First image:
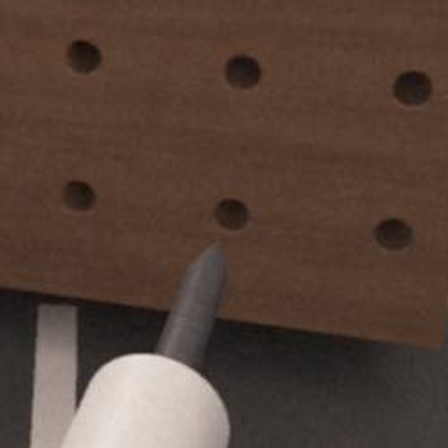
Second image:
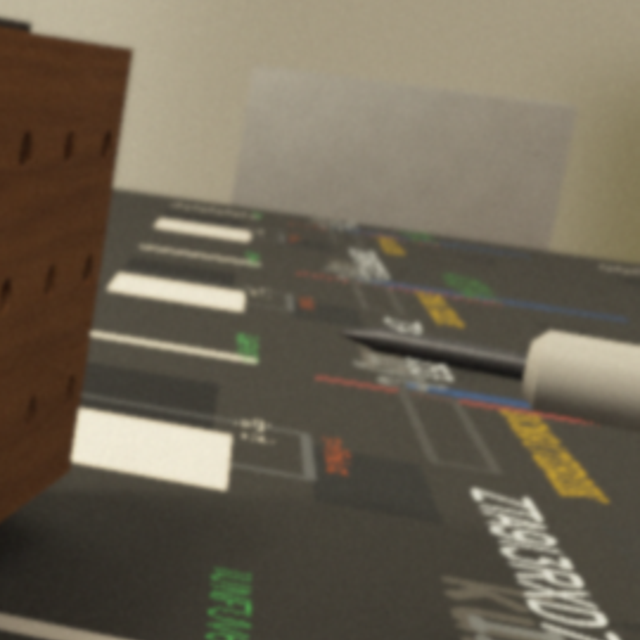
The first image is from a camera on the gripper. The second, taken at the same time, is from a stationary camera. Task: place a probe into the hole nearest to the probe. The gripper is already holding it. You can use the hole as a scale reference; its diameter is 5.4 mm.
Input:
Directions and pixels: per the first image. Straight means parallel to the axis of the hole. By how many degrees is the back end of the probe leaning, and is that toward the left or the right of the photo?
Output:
6°, toward the left.
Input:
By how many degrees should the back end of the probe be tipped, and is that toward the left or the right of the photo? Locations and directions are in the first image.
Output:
6°, toward the right.
